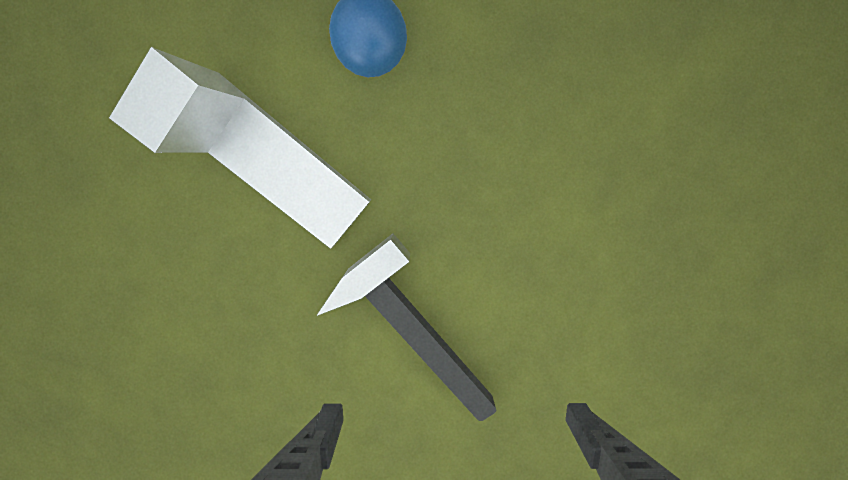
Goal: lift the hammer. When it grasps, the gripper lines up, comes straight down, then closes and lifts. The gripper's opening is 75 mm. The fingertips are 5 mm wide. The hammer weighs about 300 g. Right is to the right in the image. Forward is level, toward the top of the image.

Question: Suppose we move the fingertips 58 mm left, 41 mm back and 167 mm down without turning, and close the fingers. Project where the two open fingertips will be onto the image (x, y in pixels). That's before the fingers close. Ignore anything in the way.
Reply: (322, 306) and (411, 305)

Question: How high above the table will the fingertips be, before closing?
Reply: 10 mm

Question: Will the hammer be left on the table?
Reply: Yes.
